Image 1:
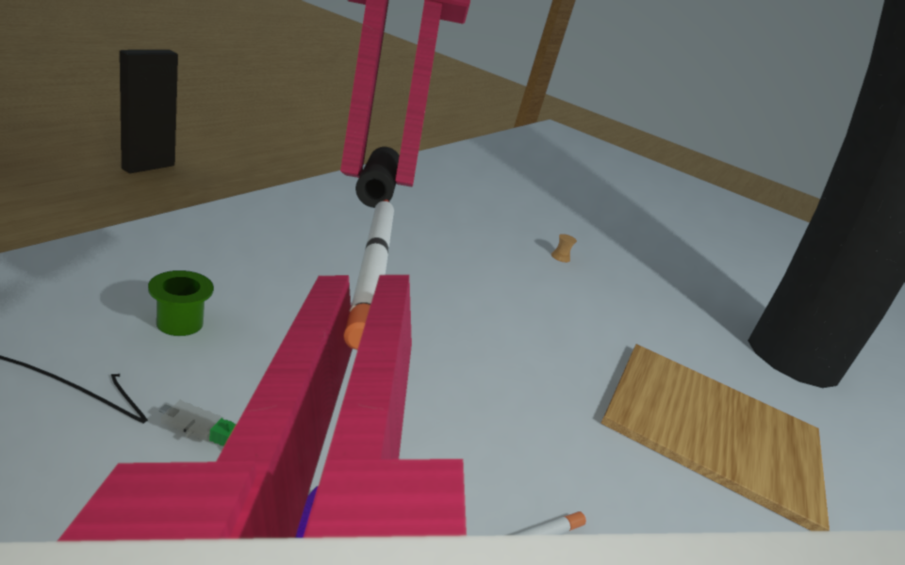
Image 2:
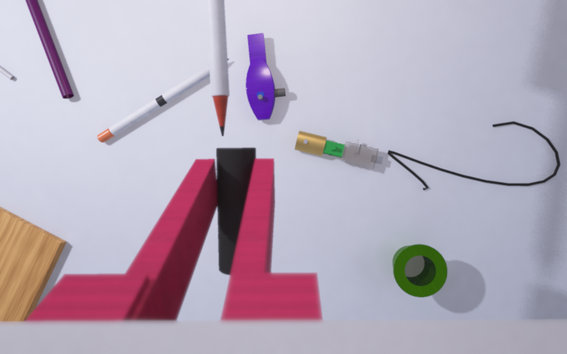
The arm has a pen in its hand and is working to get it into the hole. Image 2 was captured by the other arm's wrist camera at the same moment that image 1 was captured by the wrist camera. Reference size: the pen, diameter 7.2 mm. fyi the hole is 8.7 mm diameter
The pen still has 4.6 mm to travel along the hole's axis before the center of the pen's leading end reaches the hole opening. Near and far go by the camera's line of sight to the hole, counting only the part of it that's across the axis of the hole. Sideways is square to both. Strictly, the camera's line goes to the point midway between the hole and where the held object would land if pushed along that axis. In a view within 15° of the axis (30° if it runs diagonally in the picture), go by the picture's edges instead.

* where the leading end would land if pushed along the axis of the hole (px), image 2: (222, 147)
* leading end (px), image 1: (386, 199)
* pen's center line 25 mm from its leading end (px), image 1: (383, 217)
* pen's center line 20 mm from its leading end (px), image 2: (219, 85)
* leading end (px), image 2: (222, 136)
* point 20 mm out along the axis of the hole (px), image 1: (369, 204)
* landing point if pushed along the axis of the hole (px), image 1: (387, 196)
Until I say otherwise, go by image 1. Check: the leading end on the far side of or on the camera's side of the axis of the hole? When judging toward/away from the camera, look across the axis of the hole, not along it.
far side
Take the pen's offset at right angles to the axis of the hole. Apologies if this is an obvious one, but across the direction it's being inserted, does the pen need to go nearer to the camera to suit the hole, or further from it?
nearer
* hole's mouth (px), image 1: (374, 189)
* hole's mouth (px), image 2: (236, 147)
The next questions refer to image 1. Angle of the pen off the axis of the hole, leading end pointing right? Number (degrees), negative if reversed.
-2
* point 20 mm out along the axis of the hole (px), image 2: (235, 96)
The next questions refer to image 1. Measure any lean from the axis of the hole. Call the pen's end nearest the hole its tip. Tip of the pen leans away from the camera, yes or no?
Yes
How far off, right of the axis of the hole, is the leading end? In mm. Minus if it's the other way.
+6
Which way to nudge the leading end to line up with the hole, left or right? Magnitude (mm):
6 mm left
